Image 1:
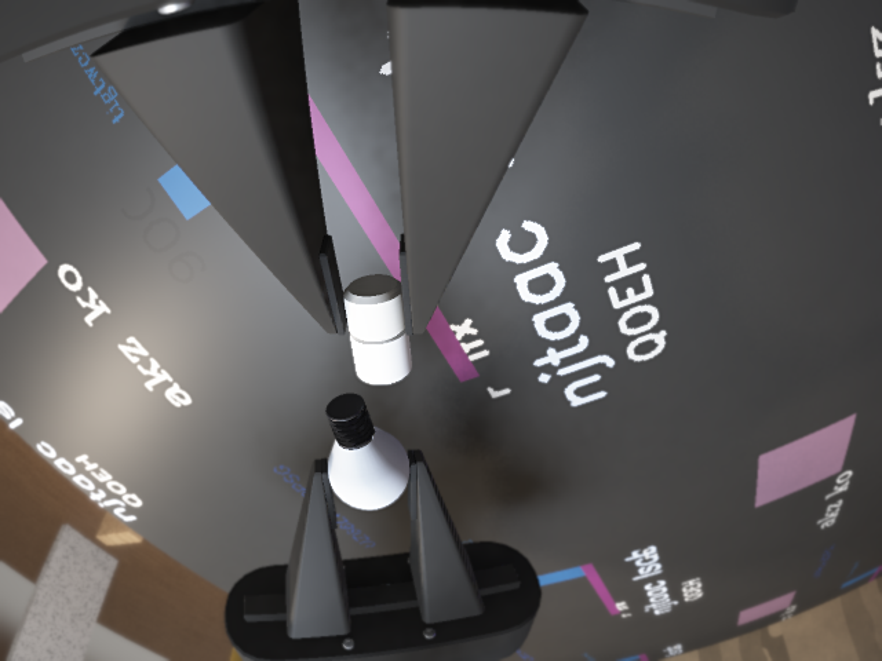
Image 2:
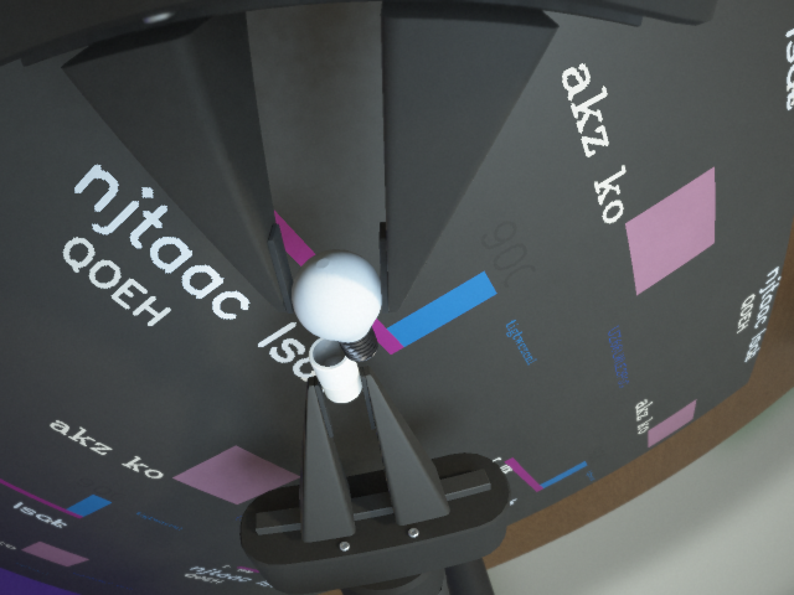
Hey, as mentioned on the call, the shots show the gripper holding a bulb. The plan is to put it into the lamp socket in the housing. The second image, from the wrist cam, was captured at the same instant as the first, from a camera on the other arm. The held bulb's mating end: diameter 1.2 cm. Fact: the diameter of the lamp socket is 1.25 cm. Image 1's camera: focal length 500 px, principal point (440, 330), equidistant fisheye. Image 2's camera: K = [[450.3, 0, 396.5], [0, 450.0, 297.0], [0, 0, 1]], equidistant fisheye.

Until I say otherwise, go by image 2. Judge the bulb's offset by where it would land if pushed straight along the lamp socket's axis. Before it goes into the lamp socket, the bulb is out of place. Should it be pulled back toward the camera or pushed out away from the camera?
Pushed out

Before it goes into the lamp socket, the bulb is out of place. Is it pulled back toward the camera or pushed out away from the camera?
Pulled back

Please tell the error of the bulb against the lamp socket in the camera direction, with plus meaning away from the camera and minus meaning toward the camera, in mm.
-8 mm

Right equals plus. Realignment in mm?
-11 mm

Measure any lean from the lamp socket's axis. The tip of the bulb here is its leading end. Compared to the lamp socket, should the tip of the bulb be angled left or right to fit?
Left.

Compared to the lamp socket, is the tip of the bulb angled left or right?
Right.

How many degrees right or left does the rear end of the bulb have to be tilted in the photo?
6° right.

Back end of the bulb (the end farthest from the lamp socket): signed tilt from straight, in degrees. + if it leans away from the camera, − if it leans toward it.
3°
